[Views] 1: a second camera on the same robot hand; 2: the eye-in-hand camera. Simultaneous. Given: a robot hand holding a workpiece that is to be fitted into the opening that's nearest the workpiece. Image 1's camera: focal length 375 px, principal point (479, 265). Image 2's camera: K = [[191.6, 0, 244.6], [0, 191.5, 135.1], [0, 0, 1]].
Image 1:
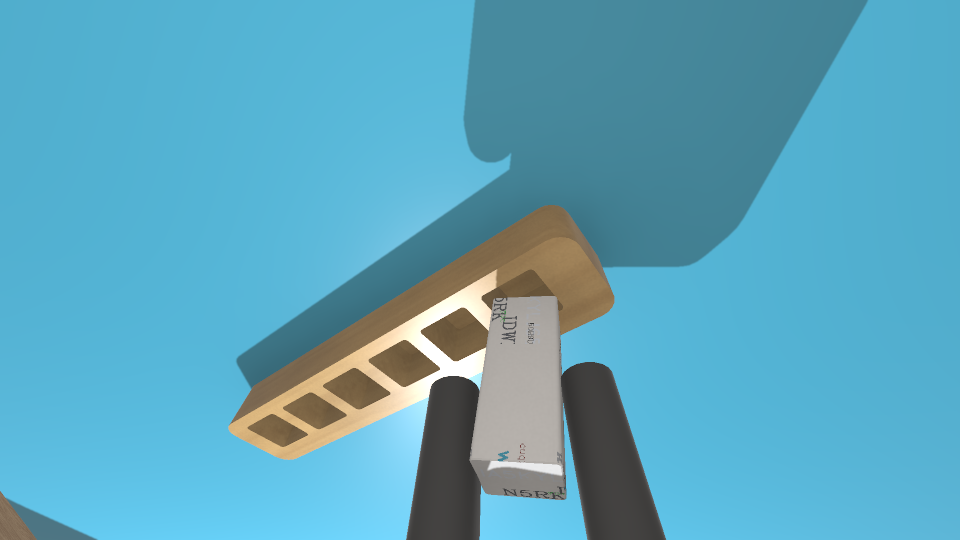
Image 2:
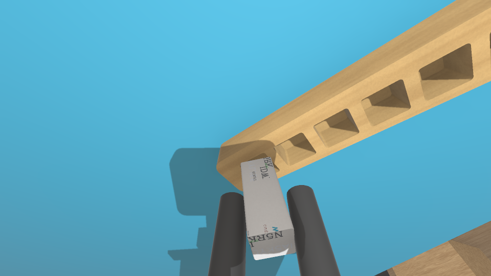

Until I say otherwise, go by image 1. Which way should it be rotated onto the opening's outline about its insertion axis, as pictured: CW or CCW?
CCW
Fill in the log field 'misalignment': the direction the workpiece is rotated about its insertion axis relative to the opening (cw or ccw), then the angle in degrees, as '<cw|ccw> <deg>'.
cw 26
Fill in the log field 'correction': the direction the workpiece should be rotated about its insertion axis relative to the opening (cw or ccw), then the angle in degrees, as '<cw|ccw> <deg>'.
ccw 26
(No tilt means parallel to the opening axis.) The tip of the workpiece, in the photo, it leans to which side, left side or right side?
right
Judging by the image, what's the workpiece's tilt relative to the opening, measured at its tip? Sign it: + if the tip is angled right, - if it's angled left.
7°
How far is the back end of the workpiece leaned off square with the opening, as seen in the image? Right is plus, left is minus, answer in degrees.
-7°
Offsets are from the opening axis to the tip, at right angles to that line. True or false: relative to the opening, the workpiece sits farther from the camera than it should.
True
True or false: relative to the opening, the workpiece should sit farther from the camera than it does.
False
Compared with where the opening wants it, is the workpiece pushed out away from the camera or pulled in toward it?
Pushed out
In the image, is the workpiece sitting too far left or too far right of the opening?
Right
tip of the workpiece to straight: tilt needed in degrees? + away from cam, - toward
+4°
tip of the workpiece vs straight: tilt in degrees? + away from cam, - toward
-4°
